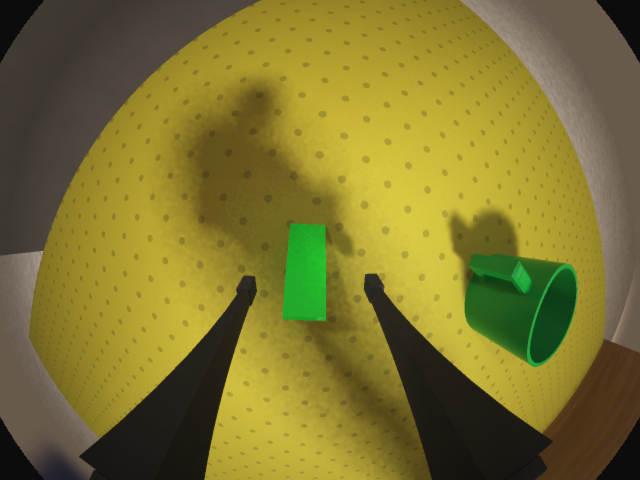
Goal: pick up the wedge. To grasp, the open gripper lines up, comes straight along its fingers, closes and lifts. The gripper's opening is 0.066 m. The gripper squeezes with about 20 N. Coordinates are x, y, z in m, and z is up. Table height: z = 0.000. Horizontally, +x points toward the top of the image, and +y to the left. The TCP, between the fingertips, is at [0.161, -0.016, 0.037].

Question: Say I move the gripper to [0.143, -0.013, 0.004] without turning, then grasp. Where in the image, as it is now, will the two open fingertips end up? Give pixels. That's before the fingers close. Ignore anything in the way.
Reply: [263, 297] and [349, 295]

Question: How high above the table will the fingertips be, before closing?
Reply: 0.004 m

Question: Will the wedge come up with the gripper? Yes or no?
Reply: Yes

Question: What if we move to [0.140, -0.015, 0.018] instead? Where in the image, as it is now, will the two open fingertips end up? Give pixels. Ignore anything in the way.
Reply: [262, 306] and [354, 304]

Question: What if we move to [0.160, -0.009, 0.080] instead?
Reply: [219, 309] and [371, 308]
